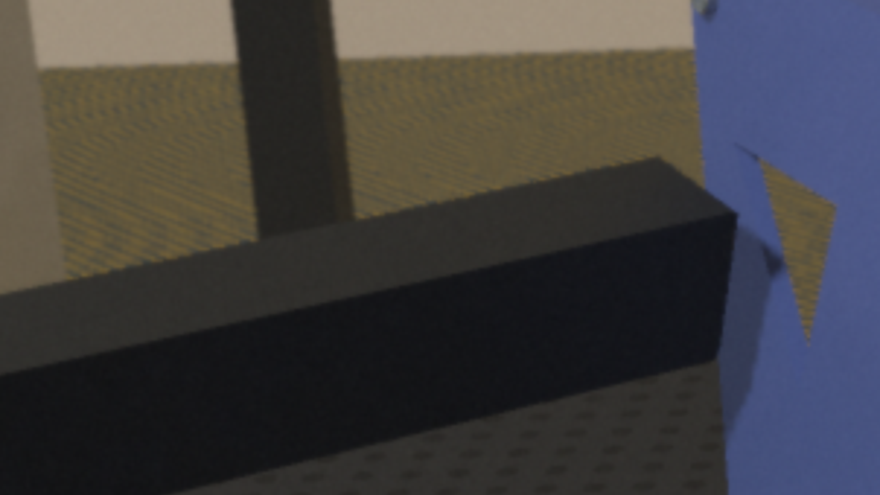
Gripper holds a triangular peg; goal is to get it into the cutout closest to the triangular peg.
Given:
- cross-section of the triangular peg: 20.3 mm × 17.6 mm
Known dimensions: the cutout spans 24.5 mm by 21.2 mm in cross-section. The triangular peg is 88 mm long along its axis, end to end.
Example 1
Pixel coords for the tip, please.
(709, 241)
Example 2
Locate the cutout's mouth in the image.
(788, 246)
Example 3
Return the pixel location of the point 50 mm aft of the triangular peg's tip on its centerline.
(150, 367)
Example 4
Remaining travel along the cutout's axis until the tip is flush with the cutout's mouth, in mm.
5.4 mm
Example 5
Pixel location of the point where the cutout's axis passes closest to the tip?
(733, 257)
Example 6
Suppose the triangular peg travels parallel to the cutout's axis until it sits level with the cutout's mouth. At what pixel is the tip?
(763, 230)
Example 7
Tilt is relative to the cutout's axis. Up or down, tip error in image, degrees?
Up 1.6°
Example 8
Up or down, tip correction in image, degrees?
Down 1.6°
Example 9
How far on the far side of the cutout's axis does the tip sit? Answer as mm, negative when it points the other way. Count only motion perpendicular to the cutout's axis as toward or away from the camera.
+6.0
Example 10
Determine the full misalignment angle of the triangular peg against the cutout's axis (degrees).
2.1°
